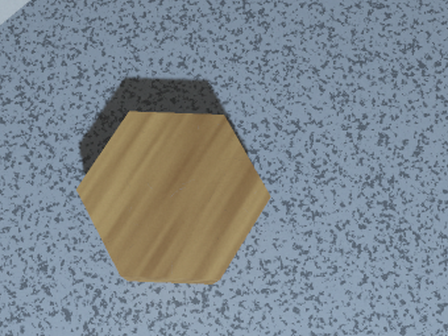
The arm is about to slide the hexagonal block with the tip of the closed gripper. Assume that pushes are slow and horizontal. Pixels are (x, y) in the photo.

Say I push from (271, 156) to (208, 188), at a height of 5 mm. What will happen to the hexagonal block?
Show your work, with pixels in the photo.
In the photo, it goes mostly left.
The center of mass is at (173, 202). Projected to the push's height, it's at (173, 208).
The push's line passes through the center of mass.
Pushing left, through the center of mass, slides it with almost no turn.
Answer: It slides along with almost no turn.
